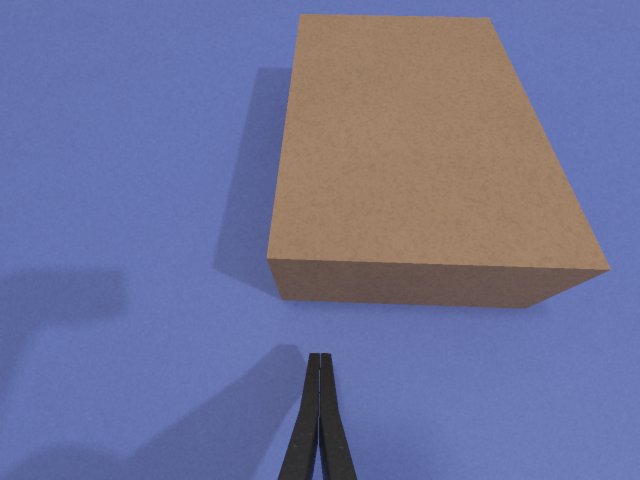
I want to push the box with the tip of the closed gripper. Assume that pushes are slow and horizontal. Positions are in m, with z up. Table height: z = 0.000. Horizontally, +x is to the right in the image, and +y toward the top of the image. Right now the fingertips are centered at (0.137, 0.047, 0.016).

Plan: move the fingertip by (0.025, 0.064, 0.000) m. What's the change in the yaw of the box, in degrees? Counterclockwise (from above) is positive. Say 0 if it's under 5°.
0

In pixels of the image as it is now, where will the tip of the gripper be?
(366, 240)

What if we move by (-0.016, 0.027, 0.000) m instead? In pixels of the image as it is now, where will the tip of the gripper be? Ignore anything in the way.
(286, 307)
